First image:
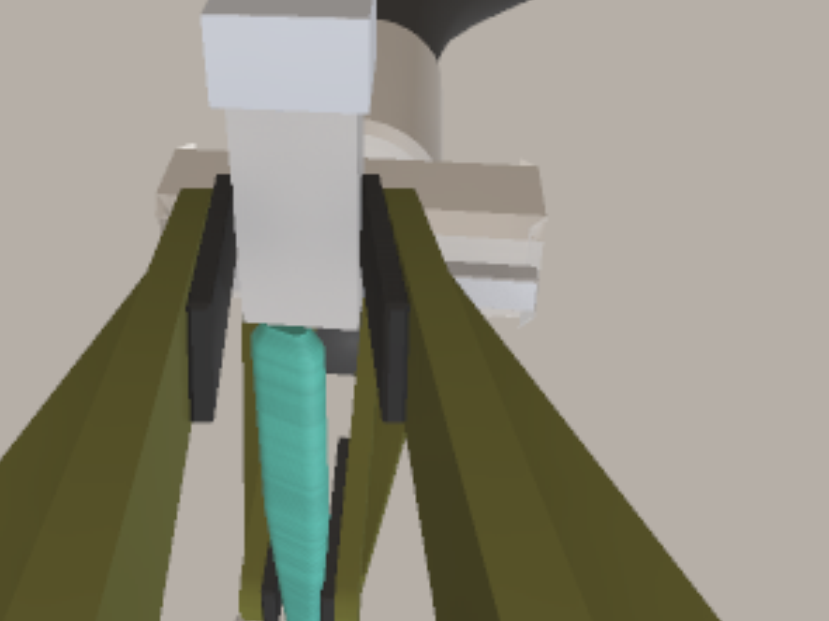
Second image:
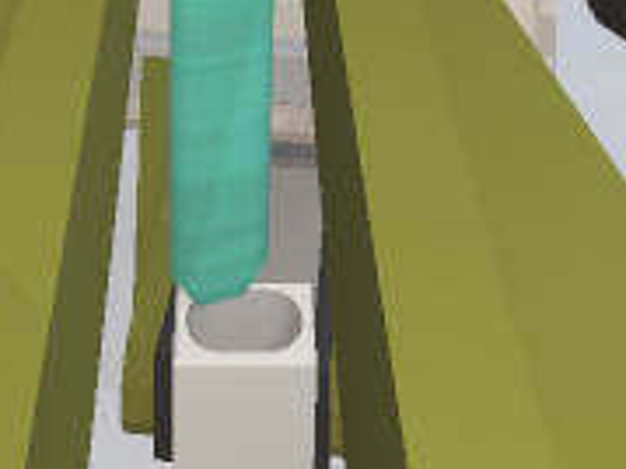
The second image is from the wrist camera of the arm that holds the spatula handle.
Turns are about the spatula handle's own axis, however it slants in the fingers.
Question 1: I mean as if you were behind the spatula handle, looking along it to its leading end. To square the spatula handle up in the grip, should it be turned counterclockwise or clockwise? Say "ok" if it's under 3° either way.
clockwise

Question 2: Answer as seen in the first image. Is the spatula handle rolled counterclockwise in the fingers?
no

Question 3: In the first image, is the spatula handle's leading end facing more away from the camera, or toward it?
toward

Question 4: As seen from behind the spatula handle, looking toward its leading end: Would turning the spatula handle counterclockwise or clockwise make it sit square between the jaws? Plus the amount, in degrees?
18° clockwise
